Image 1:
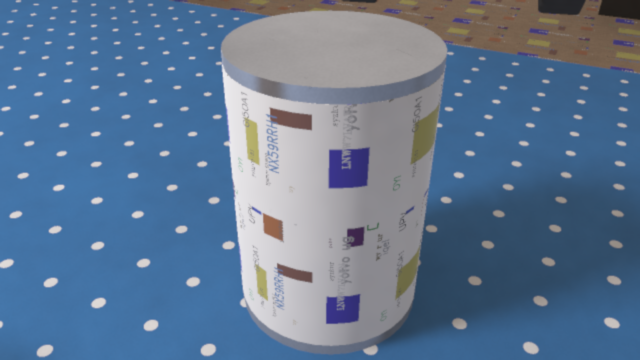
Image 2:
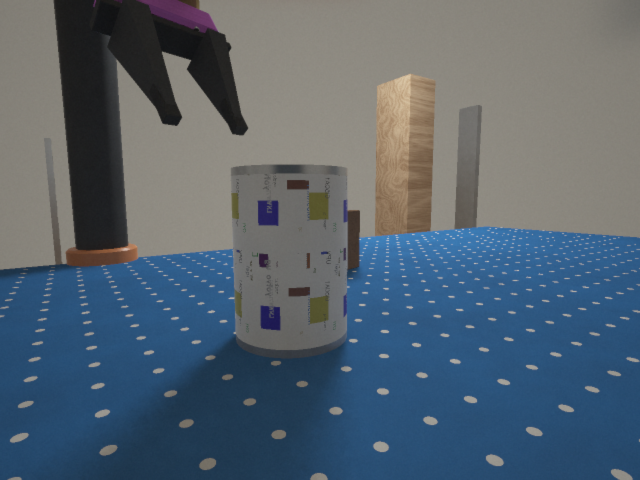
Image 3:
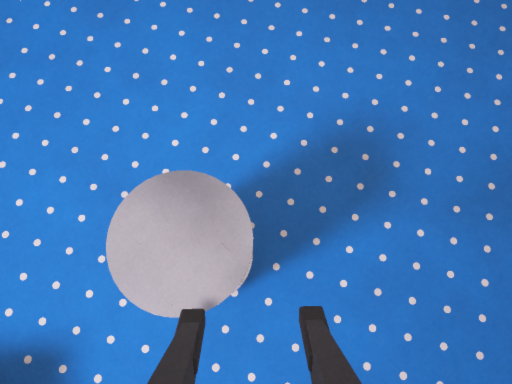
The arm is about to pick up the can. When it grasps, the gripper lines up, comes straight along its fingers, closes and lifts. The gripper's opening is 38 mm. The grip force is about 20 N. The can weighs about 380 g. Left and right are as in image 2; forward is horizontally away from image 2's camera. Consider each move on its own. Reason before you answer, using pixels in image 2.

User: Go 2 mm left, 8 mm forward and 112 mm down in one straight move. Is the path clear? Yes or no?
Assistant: Path of the gripper's tip: (209, 126) to (216, 299)
Height above the table: 136 mm to 23 mm
After 25 mm, a finger hits the can at (245, 171).
Answer: No

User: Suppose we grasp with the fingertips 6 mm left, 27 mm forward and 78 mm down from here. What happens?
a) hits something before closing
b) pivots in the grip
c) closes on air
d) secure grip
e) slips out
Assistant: Open fingertips: (191, 248) and (237, 243)
Their height above the table: 58 mm
Way in: clear.
Between the pads: nothing. They close 22 mm to the side of it.
Answer: c
